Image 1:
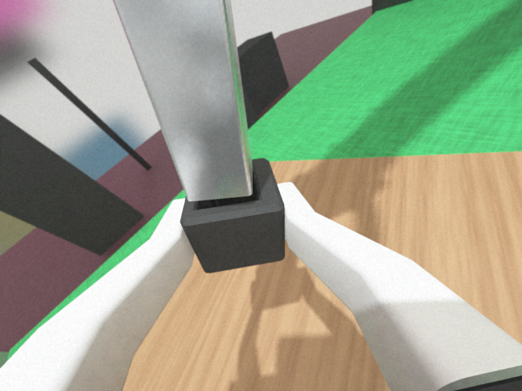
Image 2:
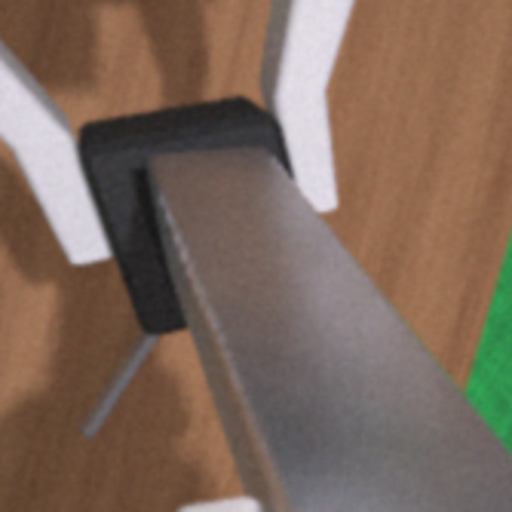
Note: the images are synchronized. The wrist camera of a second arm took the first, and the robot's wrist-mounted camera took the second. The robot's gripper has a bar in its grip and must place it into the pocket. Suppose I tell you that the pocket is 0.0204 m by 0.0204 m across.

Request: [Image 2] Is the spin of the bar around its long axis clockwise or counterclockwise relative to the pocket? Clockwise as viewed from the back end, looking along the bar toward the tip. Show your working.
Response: Across its tip, its midline runs from (157, 217) to (277, 204)
Matched to the pocket, that would run from (158, 223) to (276, 199)
So it's rolled about 6° clockwise
Answer: clockwise
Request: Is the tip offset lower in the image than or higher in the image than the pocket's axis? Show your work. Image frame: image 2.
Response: Tip at (218, 211), pocket at (216, 223)
Gap along the axis ≈ 3.6 mm
Pushed straight in, it lands at (216, 206)
Its miss has a component of 16.7 px up in the image
Scale that way ≈ 5.91 px/mm
Offset = 16.7 / 5.91 = 2.8 mm
Answer: higher
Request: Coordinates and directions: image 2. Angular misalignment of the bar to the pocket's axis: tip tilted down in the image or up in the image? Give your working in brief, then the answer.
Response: Tip at (218, 211)
50 mm back along its center line: (275, 318)
If it were straight, that would be at (269, 291)
The difference has a component of 28.2 px down in the image
At about 7.5 px/mm, that's 28.2 / 7.5 = 3.8 mm
Its back end leans asin(3.8 / 50) = 4° that way, so its tip points up in the image
Answer: up
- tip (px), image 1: (223, 181)
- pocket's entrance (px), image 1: (227, 184)
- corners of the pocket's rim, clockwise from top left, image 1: (201, 174), (252, 166), (259, 198), (196, 208)
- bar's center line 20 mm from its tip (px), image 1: (209, 121)
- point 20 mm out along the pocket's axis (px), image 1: (214, 131)
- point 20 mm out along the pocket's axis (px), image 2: (232, 250)
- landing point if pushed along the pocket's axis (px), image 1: (225, 189)
